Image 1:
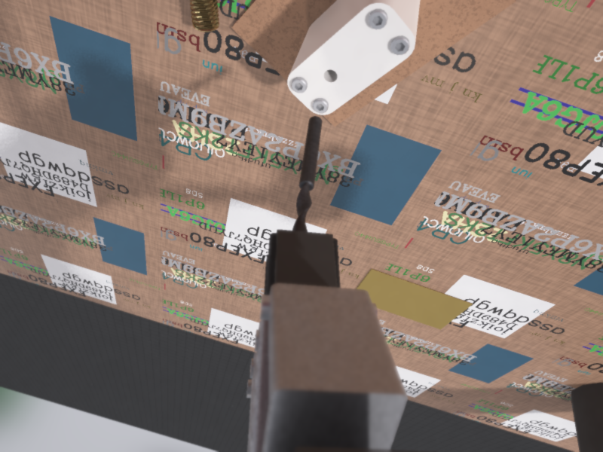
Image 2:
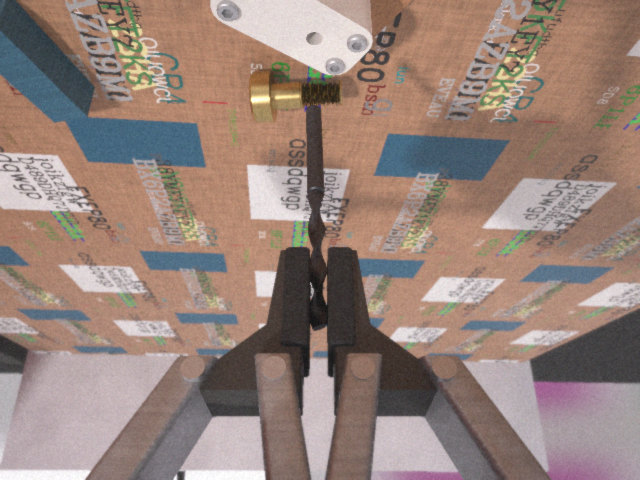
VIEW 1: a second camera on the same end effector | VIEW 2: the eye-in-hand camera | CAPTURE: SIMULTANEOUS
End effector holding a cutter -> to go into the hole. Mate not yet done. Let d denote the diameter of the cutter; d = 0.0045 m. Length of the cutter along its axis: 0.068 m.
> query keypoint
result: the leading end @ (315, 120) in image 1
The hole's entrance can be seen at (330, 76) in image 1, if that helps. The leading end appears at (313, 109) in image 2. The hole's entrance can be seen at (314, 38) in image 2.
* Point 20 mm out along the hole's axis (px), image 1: (320, 107)
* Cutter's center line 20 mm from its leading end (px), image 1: (309, 162)
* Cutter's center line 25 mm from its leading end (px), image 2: (315, 176)
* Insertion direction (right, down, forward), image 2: [0.00, -0.90, 0.43]
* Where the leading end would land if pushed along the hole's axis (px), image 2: (314, 39)
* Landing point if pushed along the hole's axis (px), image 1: (330, 75)
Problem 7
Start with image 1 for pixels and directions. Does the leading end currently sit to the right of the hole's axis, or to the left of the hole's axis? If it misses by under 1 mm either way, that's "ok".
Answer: ok
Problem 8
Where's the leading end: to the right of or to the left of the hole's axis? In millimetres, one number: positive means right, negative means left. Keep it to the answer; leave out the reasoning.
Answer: -0.2
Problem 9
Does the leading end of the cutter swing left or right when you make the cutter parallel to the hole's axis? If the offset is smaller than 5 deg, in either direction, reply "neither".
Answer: Right
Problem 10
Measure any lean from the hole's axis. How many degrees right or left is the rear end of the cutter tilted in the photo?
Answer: 6° right.
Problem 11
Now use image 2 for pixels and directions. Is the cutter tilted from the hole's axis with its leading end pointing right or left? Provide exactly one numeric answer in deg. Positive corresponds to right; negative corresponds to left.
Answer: -1
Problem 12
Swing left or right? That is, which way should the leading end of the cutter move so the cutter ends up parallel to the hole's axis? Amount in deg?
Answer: 1 deg right
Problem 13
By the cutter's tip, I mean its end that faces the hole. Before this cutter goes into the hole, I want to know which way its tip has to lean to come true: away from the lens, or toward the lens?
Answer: Toward the lens
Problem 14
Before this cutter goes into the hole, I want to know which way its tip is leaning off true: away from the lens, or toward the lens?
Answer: Away from the lens
